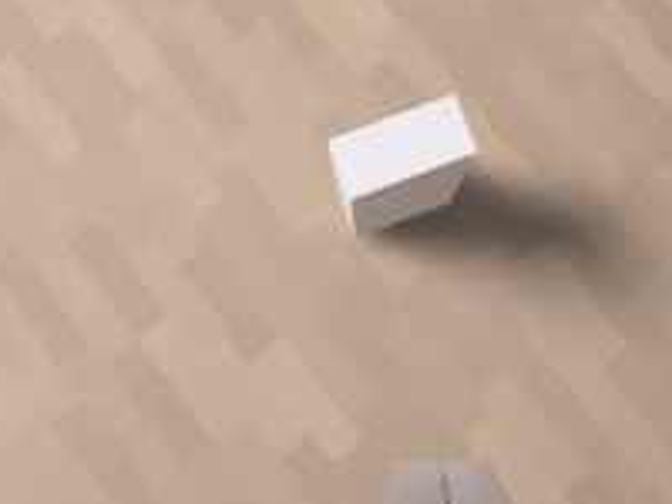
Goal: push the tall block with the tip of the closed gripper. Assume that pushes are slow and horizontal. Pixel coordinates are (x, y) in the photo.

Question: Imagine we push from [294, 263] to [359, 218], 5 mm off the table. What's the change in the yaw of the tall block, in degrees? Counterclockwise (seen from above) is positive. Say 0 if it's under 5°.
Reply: 0
